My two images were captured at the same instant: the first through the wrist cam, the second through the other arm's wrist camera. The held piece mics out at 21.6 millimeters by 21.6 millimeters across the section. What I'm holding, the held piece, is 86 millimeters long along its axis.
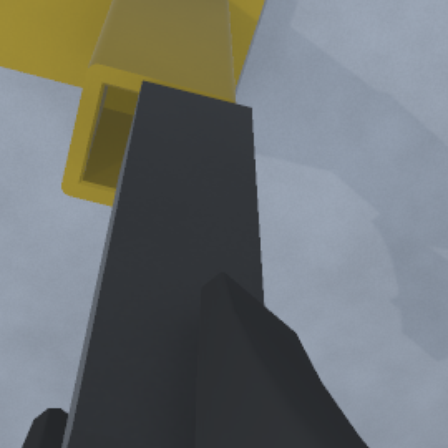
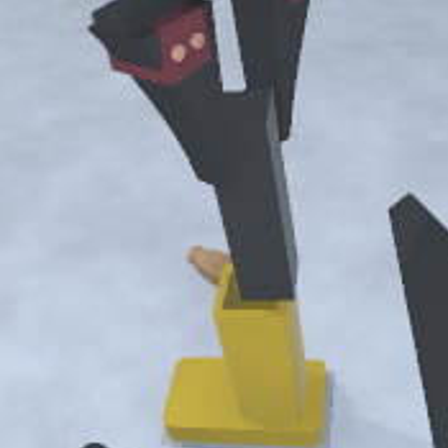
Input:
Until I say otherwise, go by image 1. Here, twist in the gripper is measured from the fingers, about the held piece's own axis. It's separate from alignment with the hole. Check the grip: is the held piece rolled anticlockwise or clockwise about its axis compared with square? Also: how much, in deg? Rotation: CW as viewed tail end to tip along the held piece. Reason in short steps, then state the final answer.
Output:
Across its tip, its midline runs from x=130, y=129 to x=235, y=154
Square in the fingers, that would run from x=143, y=106 to x=220, y=175
So it's rolled about 30° anticlockwise
So: 30° anticlockwise

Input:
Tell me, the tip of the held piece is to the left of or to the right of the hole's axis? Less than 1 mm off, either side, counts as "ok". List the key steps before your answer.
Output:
Tip at x=183, y=142, hole at x=145, y=149
Gap along the axis ≈ 0.8 mm
Pushed straight in, it lands at x=183, y=140
Its miss has a component of 36.5 px to the right
Scale that way ≈ 4.97 px/mm
Offset = 36.5 / 4.97 = 7.3 mm
So: Right

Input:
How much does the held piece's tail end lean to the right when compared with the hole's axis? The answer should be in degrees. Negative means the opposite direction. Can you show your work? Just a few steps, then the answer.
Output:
Tip at x=183, y=142
50 mm back along its center line: x=168, y=304
If it were straight, that would be at x=173, y=290
The difference has a component of 3.1 px to the left
At about 6.81 px/mm, that's 3.1 / 6.81 = 0.5 mm
Its tail end leans asin(0.5 / 50) = 1° that way, so its tip points to the right
So: -1

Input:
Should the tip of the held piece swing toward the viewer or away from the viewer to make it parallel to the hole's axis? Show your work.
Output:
Tip at x=183, y=142
50 mm back along its center line: x=168, y=304
If it were straight, that would be at x=173, y=290
The difference has a component of 14.8 px away from the viewer
At about 5.48 px/mm, that's 14.8 / 5.48 = 2.7 mm
Its tail end leans asin(2.7 / 50) = 3° that way, so its tip points toward the viewer
So: Away

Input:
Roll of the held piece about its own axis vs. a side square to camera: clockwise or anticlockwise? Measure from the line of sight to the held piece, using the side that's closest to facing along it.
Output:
Clockwise

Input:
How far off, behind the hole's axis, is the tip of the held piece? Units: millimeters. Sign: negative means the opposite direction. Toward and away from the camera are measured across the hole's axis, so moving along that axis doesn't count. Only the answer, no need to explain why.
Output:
-2.9
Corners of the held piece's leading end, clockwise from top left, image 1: x=142, y=80, x=251, y=107, x=220, y=198, x=119, y=174
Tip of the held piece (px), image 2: x=270, y=281
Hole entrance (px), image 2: x=253, y=289
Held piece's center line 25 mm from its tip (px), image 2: x=262, y=237
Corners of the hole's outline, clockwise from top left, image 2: x=231, y=270, x=282, y=270, x=276, y=309, x=222, y=308
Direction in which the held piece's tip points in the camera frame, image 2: [0.16, 0.71, 0.69]
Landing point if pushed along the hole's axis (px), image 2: x=270, y=282
